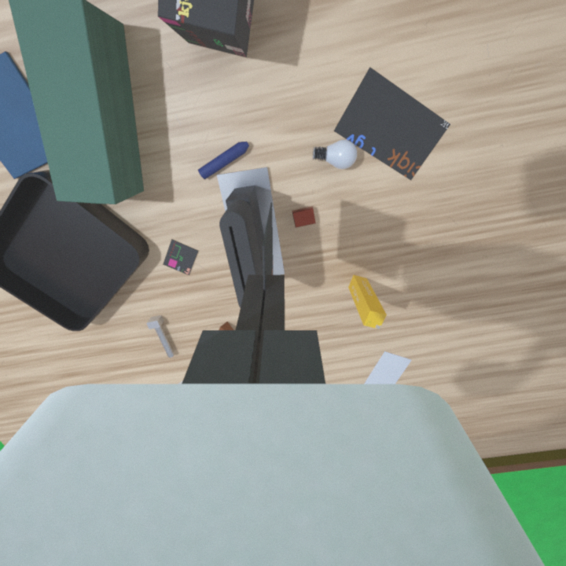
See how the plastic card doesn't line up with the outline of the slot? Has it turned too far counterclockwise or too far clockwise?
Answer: clockwise

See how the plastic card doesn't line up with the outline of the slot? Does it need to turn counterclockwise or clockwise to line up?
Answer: counterclockwise

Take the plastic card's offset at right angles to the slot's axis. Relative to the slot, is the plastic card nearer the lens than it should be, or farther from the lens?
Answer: Nearer

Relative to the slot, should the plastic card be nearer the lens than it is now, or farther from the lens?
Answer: Farther

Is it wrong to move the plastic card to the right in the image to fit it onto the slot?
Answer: Yes

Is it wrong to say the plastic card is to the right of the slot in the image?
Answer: No

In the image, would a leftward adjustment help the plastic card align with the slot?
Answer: Yes
